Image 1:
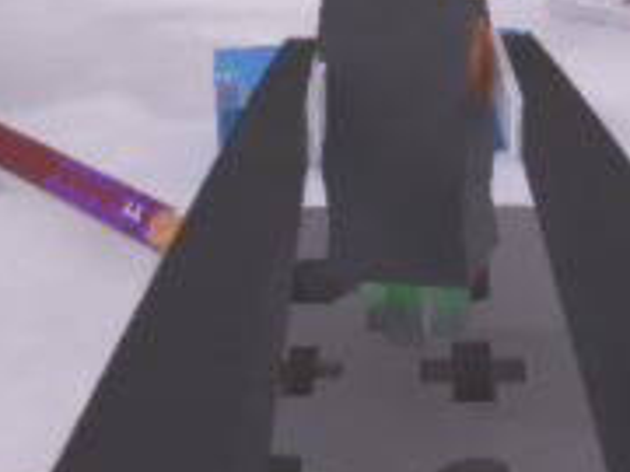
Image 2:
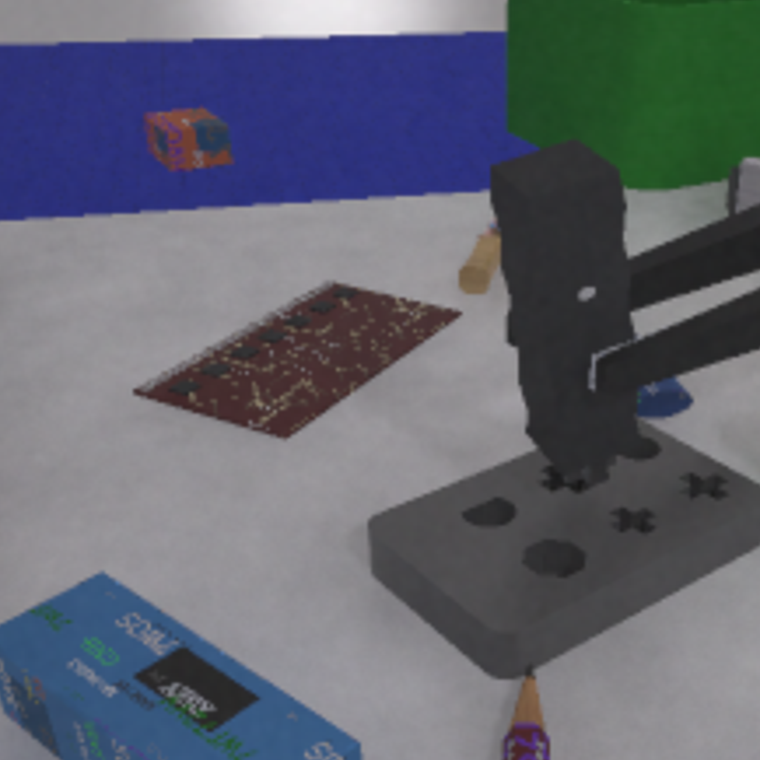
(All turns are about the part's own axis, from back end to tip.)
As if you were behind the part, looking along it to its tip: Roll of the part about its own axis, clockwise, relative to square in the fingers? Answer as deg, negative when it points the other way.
16
